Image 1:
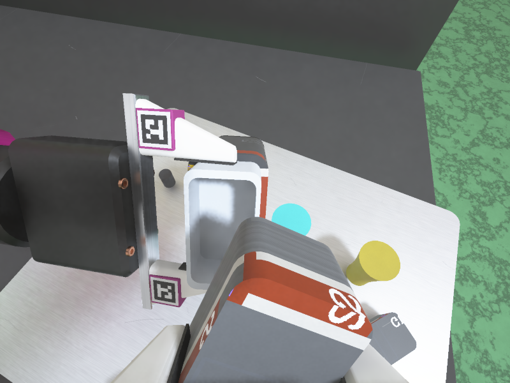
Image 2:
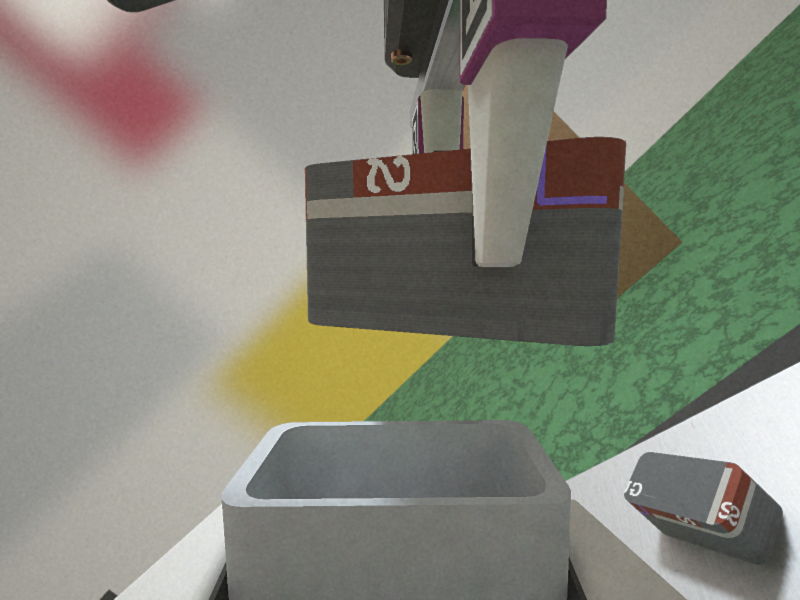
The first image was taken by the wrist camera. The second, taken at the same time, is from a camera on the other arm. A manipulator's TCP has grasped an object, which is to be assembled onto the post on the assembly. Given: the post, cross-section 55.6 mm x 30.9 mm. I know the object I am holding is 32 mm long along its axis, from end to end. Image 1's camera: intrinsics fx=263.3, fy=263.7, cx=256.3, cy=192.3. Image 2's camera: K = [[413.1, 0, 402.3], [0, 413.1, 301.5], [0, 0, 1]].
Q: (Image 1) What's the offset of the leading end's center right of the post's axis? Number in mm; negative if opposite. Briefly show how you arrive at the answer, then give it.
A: Leading end at (255, 298), post at (221, 234)
Gap along the axis ≈ 22.6 mm
Pushed straight on, it lands at (256, 263)
Its miss has a component of 37.3 px right
Scale that way ≈ 2.32 px/mm
Offset = 37.3 / 2.32 = 16.1 mm
Final answer: 16.1
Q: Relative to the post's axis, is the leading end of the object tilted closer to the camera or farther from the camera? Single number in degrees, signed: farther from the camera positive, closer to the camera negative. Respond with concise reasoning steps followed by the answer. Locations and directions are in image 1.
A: Leading end at (255, 298)
20 mm back along its center line: (256, 347)
If it were straight, that would be at (255, 346)
The difference has a component of 1.0 px farther from the camera
At about 2.75 px/mm, that's 1.0 / 2.75 = 0.4 mm
Its back end leans asin(0.4 / 20) = 1° that way, so its leading end points closer to the camera
Final answer: -1
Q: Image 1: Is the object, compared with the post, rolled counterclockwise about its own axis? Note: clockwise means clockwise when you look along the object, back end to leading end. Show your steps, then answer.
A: Across its leading end, its midline runs from (211, 281) to (298, 314)
Matched to the post, that would run from (207, 297) to (303, 300)
So it's rolled about 22° clockwise
Final answer: No
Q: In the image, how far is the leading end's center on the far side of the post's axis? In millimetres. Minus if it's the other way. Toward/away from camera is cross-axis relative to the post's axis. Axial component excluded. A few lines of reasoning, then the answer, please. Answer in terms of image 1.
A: Image 1: leading end at (255, 298), post at (221, 234)
Image 2: leading end at (457, 321), post at (397, 454)
Let g be the gap along the axis, d the offset away from image 1's camera, and s the offset to the right in image 1
s ≈ 16.1 mm
In image 1 it looks 18.6 mm out along the axis: 0.46 g + 0.88 d - 0.14 s = 18.6
In image 2 it looks 26.8 mm out along the axis: 0.89 g - 0.05 d + 0.46 s = 26.8
Solving: g = 22.5 mm, d = 12.0 mm
Final answer: 12.0
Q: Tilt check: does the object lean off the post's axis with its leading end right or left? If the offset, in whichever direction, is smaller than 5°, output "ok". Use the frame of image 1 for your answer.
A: ok
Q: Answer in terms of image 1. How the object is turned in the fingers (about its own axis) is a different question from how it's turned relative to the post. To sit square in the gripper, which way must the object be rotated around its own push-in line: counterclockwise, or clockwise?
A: It must be rotated counterclockwise, by 27 degrees.
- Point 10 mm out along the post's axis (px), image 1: (218, 246)
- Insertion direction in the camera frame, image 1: [0.00, -0.30, 0.95]
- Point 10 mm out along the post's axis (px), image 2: (396, 403)
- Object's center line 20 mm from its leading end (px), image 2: (459, 227)
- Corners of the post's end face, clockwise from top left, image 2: (274, 422), (522, 419), (581, 503), (210, 507)
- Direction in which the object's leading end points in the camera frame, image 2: [0.00, 0.99, 0.11]
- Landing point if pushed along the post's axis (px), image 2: (457, 421)
